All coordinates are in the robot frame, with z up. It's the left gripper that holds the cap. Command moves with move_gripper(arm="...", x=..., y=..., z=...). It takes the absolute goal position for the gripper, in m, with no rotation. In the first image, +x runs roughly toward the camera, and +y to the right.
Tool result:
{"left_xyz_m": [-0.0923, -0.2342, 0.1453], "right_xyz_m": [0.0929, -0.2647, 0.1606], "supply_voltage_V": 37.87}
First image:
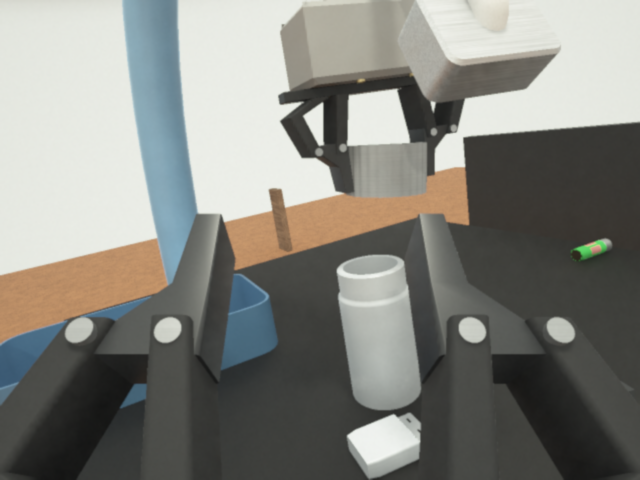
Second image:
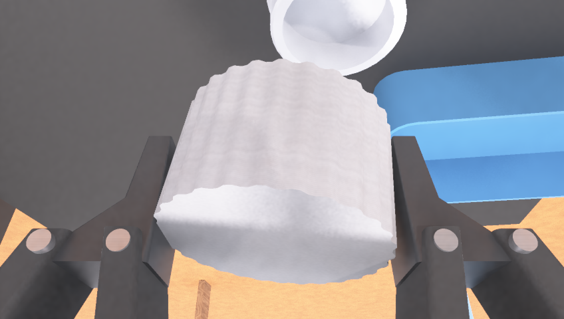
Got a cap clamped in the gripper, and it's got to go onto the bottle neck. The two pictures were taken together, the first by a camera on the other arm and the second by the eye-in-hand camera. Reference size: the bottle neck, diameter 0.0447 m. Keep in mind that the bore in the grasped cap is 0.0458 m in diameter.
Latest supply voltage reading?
37.87 V
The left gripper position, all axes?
[-0.0923, -0.2342, 0.1453]
